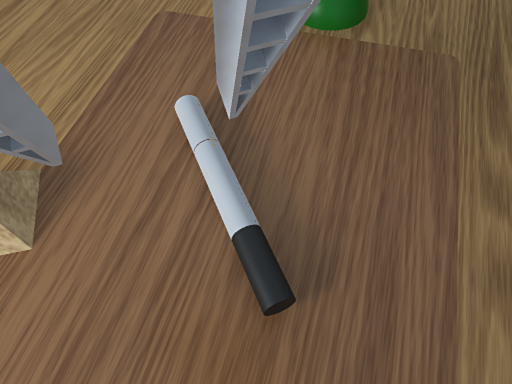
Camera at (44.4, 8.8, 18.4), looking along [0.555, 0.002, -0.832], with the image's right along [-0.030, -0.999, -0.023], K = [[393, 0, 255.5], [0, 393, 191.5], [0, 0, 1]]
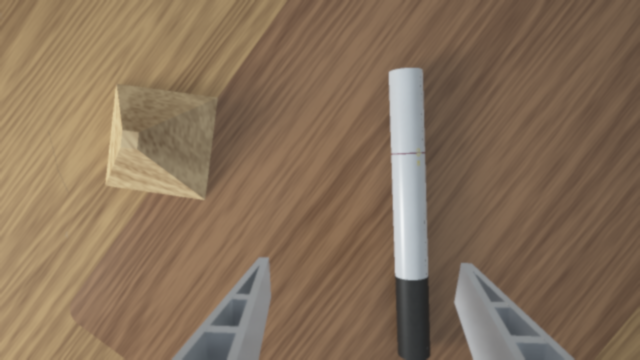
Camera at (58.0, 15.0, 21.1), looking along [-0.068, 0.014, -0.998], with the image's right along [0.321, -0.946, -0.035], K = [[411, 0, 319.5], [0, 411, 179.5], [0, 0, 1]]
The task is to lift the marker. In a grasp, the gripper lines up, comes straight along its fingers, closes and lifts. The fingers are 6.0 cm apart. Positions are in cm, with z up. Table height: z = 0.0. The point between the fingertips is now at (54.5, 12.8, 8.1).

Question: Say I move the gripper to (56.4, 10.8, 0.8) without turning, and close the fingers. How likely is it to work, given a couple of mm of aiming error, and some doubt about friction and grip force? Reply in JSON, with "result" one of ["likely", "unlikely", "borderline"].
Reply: {"result": "likely"}

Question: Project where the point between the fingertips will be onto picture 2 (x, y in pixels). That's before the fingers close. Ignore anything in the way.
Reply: (403, 213)

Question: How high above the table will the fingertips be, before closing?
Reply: 0.8 cm
